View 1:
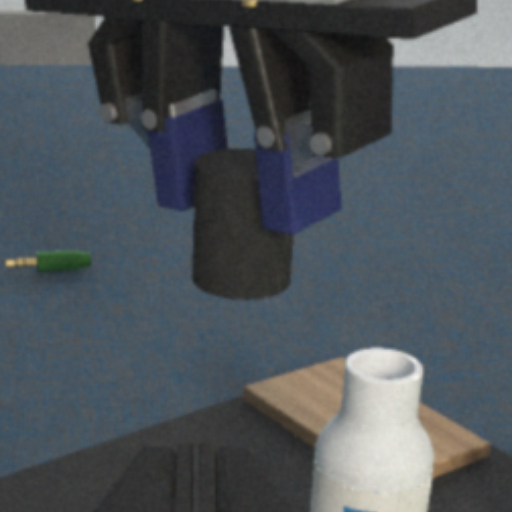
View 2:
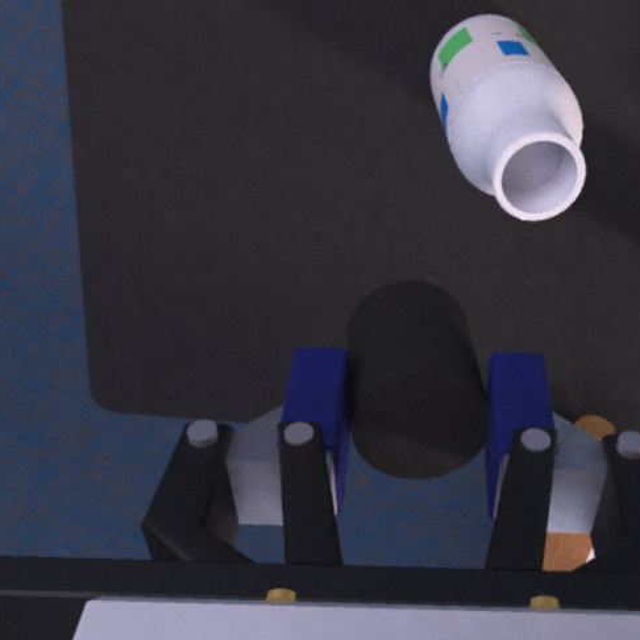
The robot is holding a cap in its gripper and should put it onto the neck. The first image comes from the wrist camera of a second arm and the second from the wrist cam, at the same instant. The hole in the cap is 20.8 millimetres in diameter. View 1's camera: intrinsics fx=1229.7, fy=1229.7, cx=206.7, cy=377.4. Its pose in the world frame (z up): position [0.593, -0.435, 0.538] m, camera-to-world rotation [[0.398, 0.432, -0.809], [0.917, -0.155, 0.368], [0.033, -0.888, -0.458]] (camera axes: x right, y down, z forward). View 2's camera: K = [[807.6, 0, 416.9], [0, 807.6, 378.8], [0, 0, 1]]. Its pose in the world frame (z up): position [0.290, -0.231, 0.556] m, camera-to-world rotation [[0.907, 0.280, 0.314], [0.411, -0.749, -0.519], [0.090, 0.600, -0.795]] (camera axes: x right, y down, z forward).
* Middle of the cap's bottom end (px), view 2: [407, 332]
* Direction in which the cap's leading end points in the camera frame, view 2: [-0.09, -0.60, 0.79]
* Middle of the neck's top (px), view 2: [539, 178]
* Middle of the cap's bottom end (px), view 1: [241, 280]
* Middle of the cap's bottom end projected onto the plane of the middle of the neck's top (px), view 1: [237, 355]
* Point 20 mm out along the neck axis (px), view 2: [561, 220]
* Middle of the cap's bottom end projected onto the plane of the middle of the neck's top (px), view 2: [400, 280]
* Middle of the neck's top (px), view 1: [384, 364]
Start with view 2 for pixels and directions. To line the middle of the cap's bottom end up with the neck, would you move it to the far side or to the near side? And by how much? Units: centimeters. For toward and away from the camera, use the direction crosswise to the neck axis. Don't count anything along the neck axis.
Near side, 1.33 cm
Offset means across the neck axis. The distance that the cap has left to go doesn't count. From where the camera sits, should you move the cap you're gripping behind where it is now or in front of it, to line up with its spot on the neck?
In front
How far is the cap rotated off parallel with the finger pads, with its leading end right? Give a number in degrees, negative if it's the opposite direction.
-6
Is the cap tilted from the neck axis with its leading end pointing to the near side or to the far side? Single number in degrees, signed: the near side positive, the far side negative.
0
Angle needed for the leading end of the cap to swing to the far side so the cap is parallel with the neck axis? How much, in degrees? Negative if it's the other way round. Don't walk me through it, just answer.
0
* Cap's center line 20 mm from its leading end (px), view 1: [244, 204]
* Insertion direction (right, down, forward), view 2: [-0.09, -0.60, 0.79]
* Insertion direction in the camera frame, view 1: [-0.03, 0.89, 0.46]
